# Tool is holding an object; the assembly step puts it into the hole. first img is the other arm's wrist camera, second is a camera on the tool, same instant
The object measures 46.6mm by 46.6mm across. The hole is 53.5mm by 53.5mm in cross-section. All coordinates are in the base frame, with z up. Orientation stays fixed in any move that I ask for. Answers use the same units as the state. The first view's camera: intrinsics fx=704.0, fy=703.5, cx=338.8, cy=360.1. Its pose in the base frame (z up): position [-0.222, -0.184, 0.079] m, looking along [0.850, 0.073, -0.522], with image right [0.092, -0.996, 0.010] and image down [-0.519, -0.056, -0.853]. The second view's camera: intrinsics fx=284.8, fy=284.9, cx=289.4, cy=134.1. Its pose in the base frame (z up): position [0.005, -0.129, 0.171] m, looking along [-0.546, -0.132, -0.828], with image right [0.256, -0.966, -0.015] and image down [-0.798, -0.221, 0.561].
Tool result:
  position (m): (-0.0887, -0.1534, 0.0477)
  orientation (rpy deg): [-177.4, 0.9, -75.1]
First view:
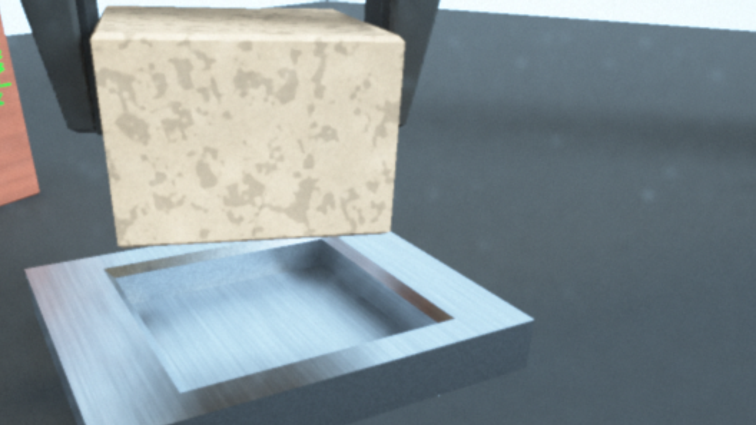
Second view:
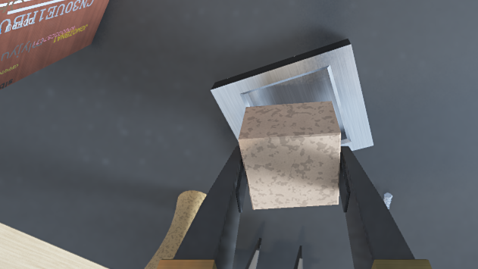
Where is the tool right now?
(-0.0887, -0.1534, 0.0477)
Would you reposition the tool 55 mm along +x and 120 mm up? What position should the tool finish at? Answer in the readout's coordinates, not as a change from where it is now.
(-0.0337, -0.1534, 0.1677)
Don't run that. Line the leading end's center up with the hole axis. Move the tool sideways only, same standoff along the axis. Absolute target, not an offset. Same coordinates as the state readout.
(-0.0870, -0.1572, 0.0477)
